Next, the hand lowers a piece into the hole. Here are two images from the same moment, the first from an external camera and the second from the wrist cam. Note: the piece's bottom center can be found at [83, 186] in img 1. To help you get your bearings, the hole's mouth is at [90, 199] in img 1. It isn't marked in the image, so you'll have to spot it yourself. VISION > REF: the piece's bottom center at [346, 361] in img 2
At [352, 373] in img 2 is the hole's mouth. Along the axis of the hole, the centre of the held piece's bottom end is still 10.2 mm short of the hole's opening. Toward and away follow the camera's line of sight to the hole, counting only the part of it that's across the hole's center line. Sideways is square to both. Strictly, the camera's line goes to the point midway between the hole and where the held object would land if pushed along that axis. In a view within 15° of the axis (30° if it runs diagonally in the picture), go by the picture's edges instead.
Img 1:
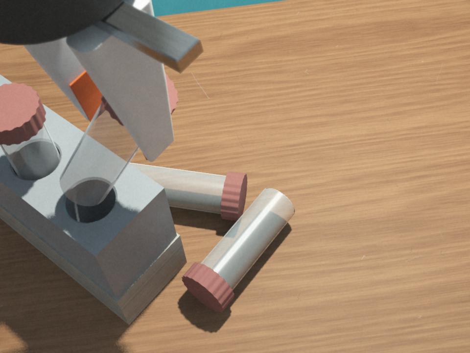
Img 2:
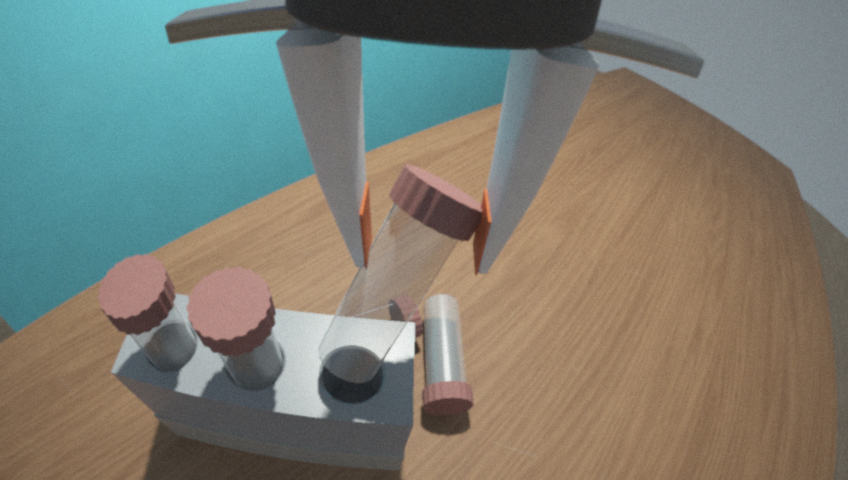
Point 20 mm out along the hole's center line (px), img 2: [351, 352]
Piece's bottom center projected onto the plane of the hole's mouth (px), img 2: [346, 371]
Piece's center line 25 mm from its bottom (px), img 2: [371, 317]
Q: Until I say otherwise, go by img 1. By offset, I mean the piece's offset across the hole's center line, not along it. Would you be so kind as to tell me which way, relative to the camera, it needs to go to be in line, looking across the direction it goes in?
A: Toward the camera
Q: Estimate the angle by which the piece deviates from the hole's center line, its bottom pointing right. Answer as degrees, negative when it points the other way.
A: -30.4
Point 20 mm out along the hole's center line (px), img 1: [80, 179]
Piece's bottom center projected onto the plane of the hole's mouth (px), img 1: [88, 196]
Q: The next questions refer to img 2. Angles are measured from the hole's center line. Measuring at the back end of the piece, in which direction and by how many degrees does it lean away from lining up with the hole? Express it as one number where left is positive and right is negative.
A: -25.8°
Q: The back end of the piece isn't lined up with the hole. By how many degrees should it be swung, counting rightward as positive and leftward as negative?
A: -25.8°
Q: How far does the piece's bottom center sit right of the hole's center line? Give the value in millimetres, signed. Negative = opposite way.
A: -2.4
